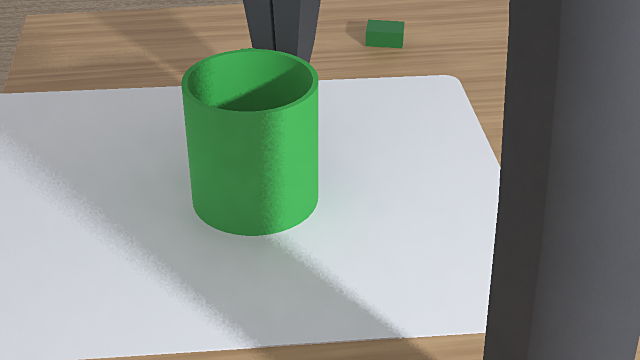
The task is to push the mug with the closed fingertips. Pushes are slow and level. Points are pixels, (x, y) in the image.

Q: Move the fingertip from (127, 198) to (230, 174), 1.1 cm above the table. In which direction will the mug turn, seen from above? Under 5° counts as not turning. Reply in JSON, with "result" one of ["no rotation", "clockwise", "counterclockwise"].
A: {"result": "clockwise"}

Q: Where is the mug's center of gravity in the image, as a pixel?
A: (253, 144)
